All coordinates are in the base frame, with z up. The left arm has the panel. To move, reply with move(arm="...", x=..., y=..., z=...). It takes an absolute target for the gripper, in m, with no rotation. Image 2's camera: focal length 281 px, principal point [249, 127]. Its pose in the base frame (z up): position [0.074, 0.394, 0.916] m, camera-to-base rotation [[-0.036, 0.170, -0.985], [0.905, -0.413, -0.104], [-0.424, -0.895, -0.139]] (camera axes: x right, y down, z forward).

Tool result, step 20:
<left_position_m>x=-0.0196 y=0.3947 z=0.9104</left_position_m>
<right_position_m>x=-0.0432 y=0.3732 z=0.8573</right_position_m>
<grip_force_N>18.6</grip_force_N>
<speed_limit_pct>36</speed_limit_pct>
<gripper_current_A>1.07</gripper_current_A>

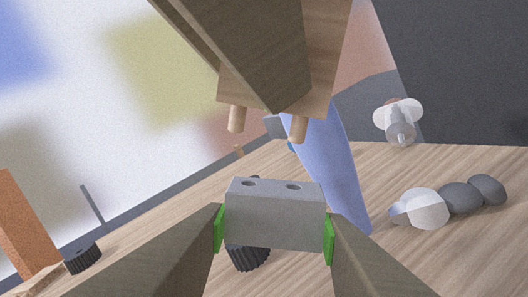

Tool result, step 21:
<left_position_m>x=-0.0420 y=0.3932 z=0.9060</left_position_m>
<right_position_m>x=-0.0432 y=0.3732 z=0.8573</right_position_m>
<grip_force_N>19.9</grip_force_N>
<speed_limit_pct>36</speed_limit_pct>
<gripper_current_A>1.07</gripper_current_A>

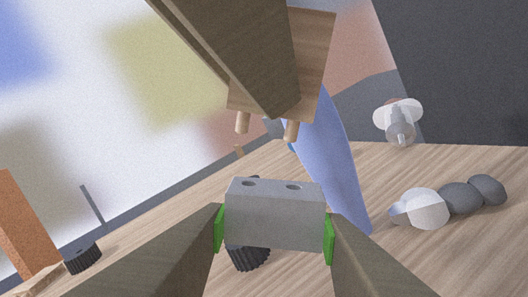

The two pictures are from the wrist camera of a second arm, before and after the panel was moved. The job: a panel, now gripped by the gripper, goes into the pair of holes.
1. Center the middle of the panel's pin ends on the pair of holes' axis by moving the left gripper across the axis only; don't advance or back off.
move(arm="left", x=-0.0498, y=0.3967, z=0.9042)
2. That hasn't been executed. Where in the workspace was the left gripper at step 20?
x=-0.0196 y=0.3947 z=0.9104
